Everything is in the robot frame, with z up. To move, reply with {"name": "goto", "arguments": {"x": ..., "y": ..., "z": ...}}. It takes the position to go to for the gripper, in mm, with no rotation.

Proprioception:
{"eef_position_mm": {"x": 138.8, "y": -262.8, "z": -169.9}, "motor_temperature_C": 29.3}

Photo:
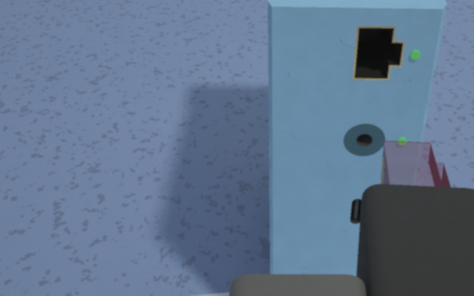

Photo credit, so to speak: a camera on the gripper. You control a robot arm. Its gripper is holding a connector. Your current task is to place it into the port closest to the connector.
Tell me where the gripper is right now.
{"x": 138.8, "y": -262.8, "z": -169.9}
